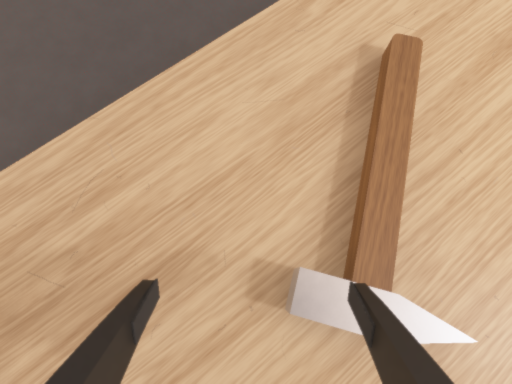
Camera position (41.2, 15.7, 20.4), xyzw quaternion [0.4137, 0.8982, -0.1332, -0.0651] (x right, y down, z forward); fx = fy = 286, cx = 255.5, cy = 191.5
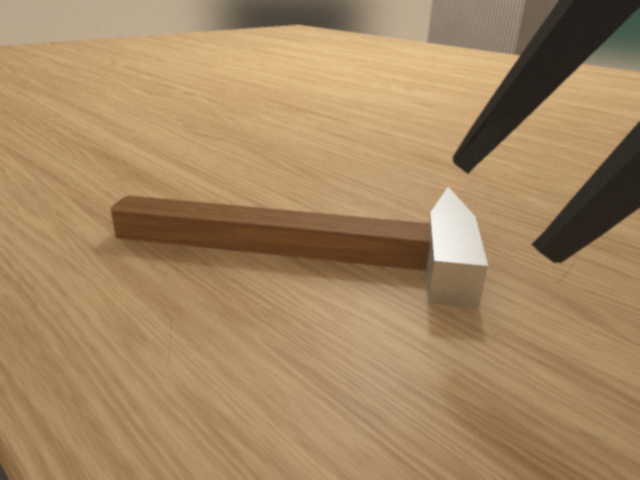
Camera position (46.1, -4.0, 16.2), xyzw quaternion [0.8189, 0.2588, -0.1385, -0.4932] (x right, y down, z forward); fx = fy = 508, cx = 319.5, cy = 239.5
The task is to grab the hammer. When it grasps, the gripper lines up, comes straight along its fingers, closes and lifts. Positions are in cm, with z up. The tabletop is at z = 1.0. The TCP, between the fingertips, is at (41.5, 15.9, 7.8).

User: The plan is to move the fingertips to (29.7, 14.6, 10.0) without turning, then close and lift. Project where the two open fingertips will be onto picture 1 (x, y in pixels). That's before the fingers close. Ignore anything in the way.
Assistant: (313, 56) and (489, 59)

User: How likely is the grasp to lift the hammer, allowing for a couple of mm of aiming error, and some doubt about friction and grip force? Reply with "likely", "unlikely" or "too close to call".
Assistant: unlikely
